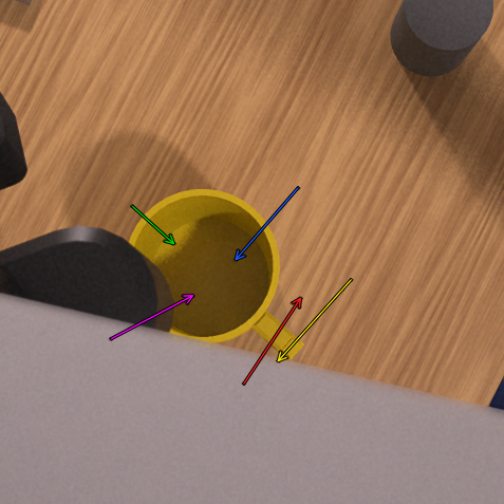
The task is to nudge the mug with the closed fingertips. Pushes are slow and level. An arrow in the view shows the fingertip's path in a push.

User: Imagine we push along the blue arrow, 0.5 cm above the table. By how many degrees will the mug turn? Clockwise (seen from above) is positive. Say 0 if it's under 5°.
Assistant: 0
